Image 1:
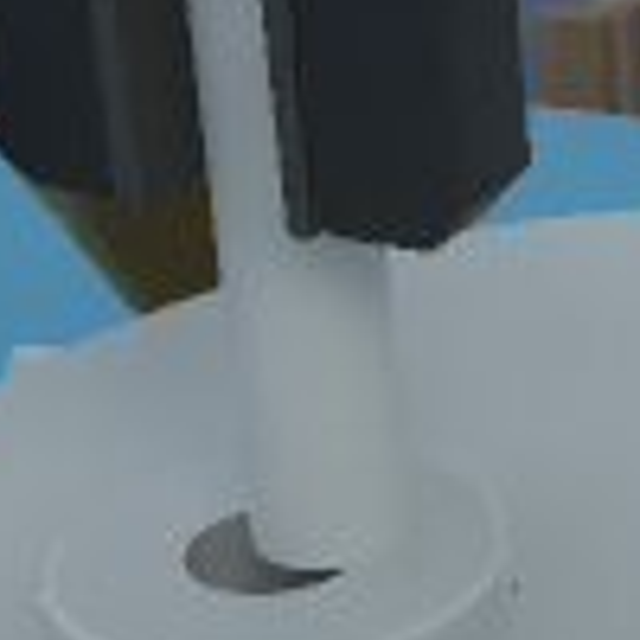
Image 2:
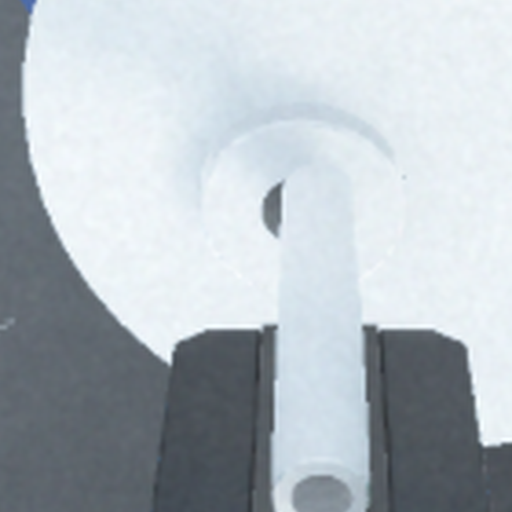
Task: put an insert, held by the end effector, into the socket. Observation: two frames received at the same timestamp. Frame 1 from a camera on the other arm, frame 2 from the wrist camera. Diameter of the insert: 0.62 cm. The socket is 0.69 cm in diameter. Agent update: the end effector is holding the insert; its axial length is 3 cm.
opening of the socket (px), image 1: (275, 548)
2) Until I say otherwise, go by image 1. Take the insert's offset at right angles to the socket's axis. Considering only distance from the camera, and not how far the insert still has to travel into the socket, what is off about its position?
It is too far from the camera
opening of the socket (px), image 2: (301, 212)
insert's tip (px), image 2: (318, 194)
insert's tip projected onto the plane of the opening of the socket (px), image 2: (318, 193)
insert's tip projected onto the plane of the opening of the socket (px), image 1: (334, 533)
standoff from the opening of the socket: 0.02 cm
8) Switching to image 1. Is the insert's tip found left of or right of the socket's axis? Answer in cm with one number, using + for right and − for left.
0.22
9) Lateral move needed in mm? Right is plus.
-2.2 mm
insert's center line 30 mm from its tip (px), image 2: (321, 496)
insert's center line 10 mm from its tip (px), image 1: (307, 290)
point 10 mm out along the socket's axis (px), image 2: (301, 294)
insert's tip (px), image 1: (333, 529)
